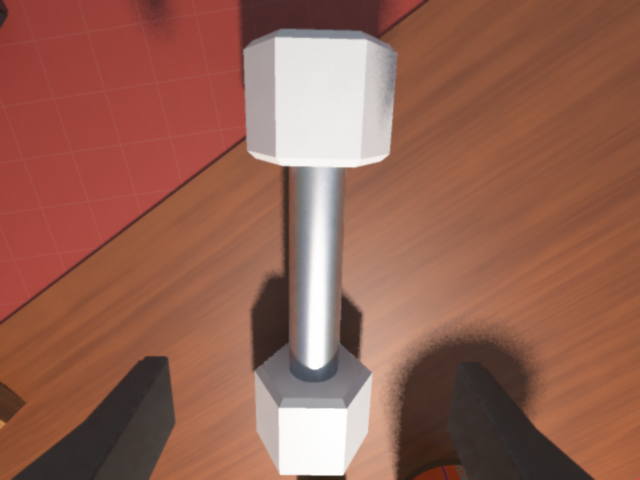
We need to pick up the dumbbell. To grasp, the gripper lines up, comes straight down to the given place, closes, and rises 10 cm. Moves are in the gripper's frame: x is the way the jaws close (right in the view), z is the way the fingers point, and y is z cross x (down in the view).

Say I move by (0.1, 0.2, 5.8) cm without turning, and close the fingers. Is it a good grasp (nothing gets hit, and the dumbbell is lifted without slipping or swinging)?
No.

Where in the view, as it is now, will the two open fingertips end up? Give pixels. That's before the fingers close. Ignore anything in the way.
(229, 293) and (404, 297)

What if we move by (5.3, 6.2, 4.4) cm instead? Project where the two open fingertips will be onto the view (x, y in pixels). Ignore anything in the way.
(355, 445) and (524, 448)

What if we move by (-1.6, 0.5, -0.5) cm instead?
(101, 422) and (390, 427)

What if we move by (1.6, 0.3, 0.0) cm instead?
(236, 402) and (511, 407)

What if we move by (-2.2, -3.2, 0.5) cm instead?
(70, 258) and (367, 265)
